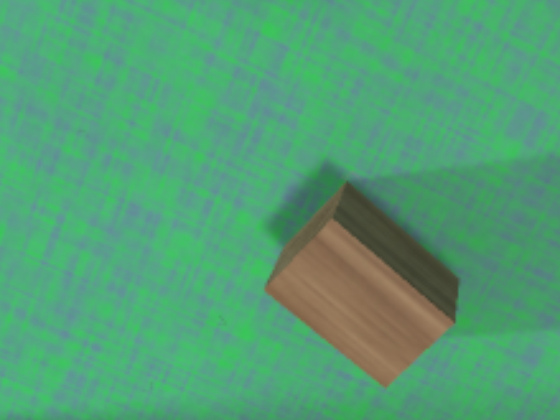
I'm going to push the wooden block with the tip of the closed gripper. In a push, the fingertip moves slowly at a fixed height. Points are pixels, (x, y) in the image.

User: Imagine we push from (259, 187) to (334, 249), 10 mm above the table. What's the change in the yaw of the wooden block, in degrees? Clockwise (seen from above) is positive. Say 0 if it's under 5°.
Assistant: 0
